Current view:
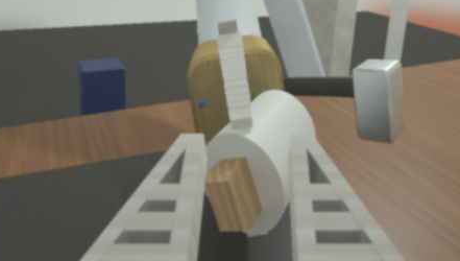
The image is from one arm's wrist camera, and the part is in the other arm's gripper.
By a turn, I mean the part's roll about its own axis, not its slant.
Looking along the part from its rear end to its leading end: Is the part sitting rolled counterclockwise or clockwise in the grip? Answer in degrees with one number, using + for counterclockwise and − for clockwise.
-10
